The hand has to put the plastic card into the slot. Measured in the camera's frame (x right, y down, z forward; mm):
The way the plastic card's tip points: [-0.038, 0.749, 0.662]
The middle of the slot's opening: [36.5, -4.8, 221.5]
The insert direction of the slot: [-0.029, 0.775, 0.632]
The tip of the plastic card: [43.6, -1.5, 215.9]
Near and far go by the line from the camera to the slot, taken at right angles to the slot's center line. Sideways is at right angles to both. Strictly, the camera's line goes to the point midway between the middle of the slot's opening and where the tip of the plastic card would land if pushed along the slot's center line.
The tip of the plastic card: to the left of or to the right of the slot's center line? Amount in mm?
8 mm right
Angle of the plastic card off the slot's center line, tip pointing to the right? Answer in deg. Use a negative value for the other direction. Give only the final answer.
-1
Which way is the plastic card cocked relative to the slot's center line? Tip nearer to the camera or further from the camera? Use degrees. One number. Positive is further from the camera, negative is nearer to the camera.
2
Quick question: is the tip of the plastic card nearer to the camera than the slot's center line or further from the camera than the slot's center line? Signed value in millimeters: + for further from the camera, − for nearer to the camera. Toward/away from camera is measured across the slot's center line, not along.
-4
